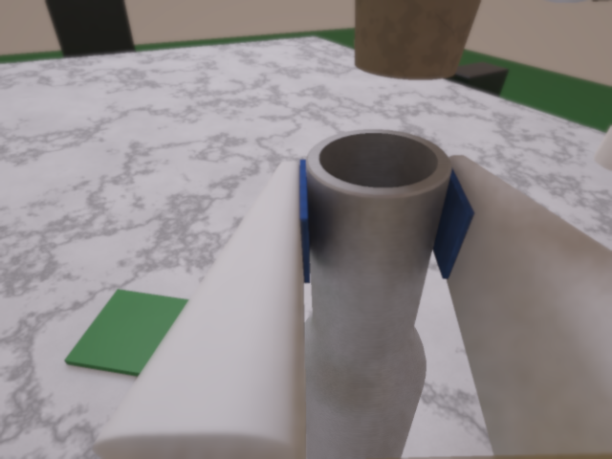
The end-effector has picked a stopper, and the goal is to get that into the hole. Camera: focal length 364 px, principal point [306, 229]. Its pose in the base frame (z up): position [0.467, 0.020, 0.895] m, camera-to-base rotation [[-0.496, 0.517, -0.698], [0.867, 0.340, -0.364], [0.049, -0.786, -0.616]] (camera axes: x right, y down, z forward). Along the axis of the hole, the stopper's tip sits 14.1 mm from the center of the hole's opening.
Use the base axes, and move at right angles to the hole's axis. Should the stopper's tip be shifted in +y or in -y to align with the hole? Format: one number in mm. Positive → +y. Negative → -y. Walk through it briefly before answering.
Move right ≈ -2.9 mm, along [-0.30, 0.95, 0.08]
Move away from the camera ≈ -4.7 mm, along [-0.95, -0.30, 0.02]
y: -2.9 × 0.95 + -4.7 × -0.3 = -1.3 mm
Answer: -1.3
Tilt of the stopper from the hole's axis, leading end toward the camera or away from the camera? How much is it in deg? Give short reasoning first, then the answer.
If it were straight, the stopper would be seen about 76° from end-on
It's seen about 78° from end-on
Its rear end leans 78 - 76 = 2° away from the camera, so its leading end points toward the camera
Answer: toward, 2°
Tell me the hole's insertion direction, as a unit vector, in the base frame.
[-0.05, 0.07, -1.00]
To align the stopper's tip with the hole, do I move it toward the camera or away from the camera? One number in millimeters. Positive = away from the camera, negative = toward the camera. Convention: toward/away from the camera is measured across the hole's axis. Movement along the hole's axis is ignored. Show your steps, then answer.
Leading end at [404, 66], hole at [377, 157]
Gap along the axis ≈ 14.1 mm
Pushed straight in, it lands at [394, 146]
Its miss has a component of 11.6 px away from the camera
Scale that way ≈ 2.48 px/mm
Offset = 11.6 / 2.48 = 4.7 mm
Answer: -4.7
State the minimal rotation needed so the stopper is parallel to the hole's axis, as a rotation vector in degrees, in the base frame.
[3, 3, 0]
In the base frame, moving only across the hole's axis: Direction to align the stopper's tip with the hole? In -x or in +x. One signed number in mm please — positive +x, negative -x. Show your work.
Move right ≈ -2.9 mm, along [-0.30, 0.95, 0.08]
Move away from the camera ≈ -4.7 mm, along [-0.95, -0.30, 0.02]
x: -2.9 × -0.3 + -4.7 × -0.95 = 5.3 mm
Answer: 5.3
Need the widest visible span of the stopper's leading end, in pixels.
102 px
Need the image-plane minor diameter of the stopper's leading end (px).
24 px
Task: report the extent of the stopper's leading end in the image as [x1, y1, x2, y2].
[354, 55, 455, 80]
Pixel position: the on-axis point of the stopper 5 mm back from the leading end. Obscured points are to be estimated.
[410, 31]
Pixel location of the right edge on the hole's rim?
[437, 161]
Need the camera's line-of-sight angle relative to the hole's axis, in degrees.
63°
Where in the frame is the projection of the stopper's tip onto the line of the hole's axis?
[384, 74]
